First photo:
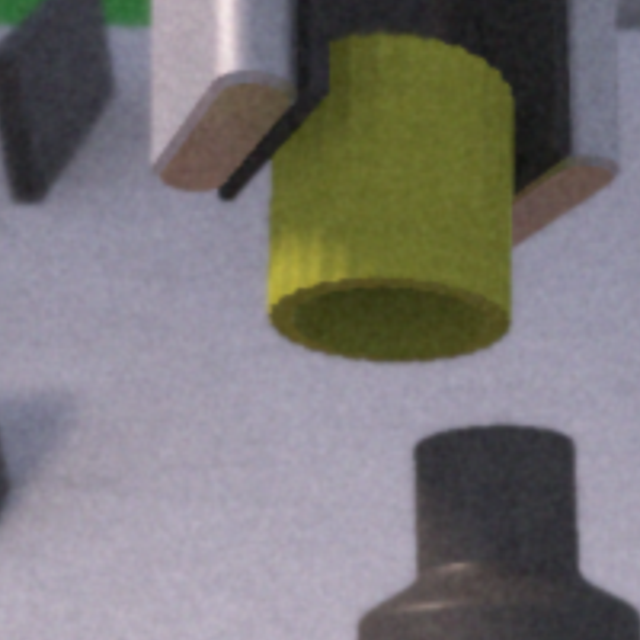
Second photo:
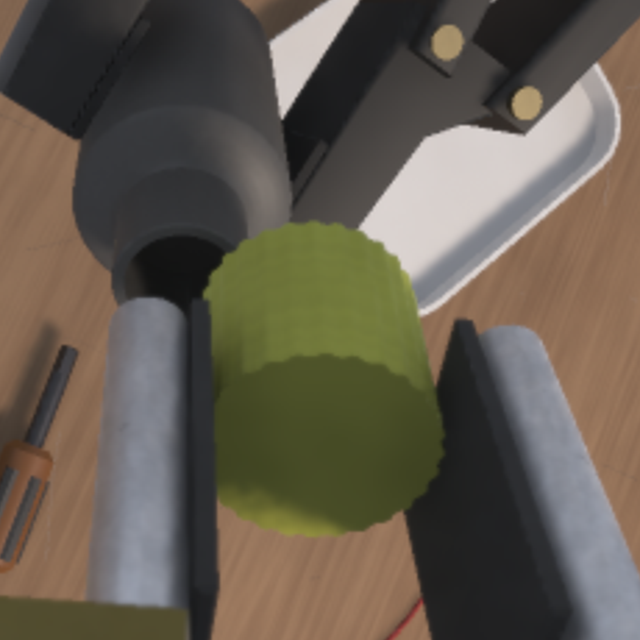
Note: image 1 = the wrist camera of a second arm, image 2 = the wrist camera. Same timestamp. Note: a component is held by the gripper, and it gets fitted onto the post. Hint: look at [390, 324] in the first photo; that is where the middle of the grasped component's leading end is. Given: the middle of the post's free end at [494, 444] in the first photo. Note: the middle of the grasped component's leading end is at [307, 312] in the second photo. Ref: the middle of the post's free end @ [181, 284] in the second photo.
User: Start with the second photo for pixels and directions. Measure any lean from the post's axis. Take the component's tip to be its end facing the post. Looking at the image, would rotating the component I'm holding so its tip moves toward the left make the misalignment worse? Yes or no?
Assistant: No

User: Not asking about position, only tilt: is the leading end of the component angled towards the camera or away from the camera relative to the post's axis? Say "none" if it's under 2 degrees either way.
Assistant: none

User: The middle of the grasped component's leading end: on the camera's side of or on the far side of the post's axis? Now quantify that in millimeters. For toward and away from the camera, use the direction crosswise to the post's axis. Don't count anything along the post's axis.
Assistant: Camera's side, 1.4 mm

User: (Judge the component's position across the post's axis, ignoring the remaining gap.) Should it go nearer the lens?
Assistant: No

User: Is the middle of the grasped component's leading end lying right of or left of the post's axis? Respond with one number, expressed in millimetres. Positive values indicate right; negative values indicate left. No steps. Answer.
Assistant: 13.6
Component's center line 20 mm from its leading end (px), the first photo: [393, 119]
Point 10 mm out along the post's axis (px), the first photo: [491, 346]
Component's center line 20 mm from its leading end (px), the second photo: [317, 438]
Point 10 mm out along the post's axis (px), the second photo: [181, 336]
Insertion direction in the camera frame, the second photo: [0.01, -0.60, 0.80]
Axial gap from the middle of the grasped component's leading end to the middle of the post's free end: 9.2 mm
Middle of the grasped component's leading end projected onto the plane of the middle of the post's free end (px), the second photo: [300, 265]
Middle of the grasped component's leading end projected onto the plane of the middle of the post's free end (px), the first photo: [392, 421]

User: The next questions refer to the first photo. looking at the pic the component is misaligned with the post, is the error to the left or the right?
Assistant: to the left

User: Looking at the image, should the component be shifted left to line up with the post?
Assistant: No
